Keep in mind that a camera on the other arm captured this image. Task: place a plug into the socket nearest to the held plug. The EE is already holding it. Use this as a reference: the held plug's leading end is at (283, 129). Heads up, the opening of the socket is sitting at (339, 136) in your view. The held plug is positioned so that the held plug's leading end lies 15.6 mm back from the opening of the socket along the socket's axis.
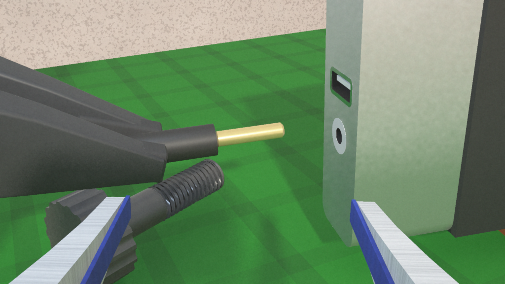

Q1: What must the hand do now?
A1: Move the plug 3.5 mm down in the image and 1.4 mm away from the camera. Then push it straight in.

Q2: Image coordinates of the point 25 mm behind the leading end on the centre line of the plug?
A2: (187, 143)

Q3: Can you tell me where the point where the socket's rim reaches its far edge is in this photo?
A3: (336, 136)

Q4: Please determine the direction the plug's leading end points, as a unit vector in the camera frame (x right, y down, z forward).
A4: [0.97, -0.14, 0.19]

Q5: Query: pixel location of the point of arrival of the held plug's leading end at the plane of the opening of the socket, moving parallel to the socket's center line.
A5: (339, 122)

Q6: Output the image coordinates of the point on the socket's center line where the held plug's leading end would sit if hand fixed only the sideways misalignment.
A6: (283, 143)

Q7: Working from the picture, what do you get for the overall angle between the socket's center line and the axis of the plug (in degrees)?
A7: 1.2°
